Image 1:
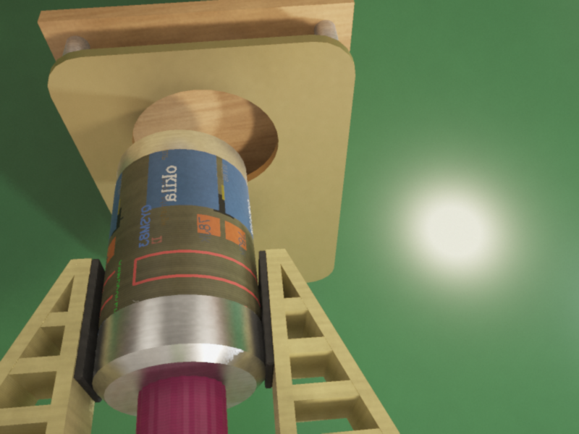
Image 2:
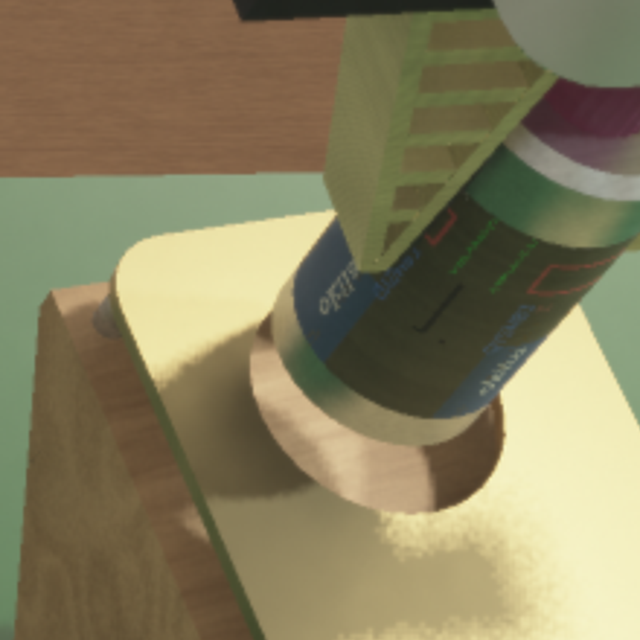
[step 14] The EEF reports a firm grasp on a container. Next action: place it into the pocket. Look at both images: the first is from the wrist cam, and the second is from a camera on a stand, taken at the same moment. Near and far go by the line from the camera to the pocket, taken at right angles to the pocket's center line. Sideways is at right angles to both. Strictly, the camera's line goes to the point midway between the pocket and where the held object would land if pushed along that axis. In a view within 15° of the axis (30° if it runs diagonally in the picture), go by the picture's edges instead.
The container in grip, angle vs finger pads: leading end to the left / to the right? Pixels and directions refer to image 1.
Left

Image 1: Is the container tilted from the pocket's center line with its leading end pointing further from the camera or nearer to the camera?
Further

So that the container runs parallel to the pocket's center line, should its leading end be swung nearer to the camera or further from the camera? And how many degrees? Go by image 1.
Nearer, 4 degrees

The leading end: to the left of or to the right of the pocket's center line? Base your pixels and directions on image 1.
Left

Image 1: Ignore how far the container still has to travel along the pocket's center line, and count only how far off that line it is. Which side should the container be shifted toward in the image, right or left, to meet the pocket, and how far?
Right, 5.5 mm

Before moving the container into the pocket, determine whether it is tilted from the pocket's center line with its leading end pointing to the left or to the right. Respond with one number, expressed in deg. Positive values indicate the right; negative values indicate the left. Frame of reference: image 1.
-1

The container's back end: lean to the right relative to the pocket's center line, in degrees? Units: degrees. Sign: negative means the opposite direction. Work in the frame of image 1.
1
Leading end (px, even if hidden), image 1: (183, 171)
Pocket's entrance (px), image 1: (207, 145)
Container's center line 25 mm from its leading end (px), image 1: (183, 257)
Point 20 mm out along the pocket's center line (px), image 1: (206, 210)
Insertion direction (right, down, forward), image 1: [-0.10, -0.81, 0.58]
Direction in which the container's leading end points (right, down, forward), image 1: [-0.14, -0.77, 0.63]
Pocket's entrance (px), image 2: (378, 395)
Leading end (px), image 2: (371, 359)
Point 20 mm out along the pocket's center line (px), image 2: (454, 312)
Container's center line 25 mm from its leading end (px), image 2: (469, 239)
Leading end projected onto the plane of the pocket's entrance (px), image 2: (340, 395)
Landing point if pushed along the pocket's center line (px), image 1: (184, 144)
